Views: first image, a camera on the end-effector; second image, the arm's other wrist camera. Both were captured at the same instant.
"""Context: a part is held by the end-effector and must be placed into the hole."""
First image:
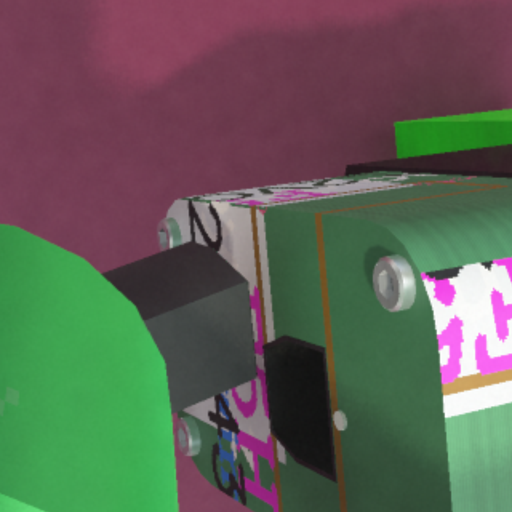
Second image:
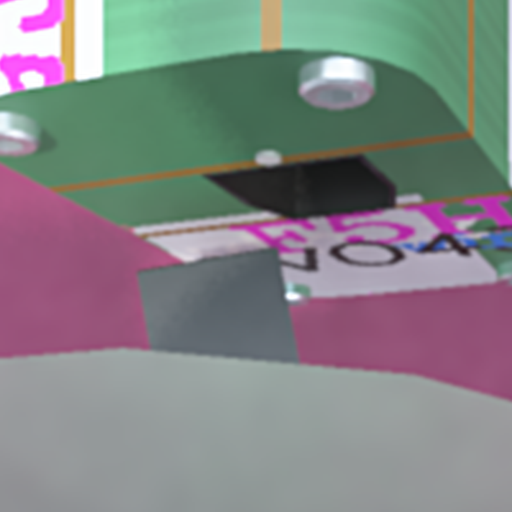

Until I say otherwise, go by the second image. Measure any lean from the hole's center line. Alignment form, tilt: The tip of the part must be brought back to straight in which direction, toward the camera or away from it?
The tip must be brought back 4° toward the camera.

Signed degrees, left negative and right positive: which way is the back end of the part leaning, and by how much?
+10°

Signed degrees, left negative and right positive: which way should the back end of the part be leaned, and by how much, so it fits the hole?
-10°

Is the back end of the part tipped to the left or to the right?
right

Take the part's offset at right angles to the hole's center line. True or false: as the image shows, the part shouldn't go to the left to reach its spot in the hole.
True

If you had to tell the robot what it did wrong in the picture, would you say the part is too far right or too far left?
I'd say it's too far left.

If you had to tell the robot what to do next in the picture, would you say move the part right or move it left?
I'd say move it right.

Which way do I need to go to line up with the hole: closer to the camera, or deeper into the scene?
Closer to the camera.
